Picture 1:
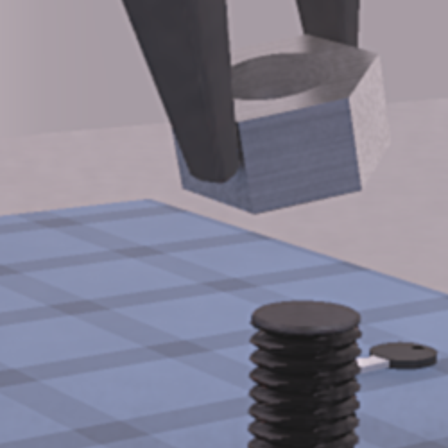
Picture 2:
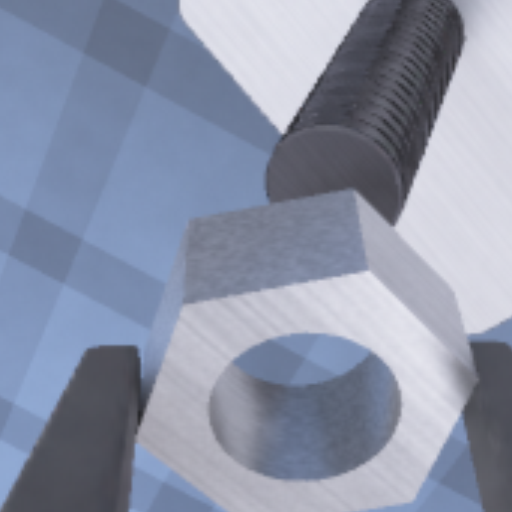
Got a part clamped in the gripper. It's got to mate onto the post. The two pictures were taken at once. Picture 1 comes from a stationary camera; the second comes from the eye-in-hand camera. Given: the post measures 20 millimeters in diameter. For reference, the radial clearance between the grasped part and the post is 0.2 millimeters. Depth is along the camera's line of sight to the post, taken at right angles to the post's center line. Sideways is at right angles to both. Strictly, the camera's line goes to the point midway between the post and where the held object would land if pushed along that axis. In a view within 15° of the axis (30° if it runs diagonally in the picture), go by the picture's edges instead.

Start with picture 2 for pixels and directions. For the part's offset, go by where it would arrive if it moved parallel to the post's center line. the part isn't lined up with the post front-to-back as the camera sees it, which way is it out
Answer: back, away from the camera
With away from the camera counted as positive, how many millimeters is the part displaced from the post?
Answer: 2.5 mm
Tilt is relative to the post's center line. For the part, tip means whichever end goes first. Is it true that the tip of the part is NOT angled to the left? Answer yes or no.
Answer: no
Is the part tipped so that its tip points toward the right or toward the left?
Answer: Its tip points toward the left.
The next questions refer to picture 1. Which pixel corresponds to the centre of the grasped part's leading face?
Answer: [287, 166]
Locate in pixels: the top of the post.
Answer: [306, 313]
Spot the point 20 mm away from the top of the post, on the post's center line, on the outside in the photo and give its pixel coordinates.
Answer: [309, 200]
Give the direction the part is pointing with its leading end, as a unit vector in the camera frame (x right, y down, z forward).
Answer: [0.12, 0.91, 0.41]
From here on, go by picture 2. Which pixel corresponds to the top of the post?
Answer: [332, 191]
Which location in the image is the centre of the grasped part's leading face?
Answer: [298, 317]
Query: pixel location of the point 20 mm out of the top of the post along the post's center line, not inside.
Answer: [295, 266]
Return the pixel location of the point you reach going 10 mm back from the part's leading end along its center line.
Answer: [302, 369]
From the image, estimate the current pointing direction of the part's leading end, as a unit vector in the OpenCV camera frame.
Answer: [-0.07, -0.56, 0.83]
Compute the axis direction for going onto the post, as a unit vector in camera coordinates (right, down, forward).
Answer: [0.22, -0.52, 0.82]
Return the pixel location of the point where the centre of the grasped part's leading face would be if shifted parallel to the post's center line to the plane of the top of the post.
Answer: [345, 215]
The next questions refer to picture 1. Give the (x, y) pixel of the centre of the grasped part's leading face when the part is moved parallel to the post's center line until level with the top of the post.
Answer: [284, 312]
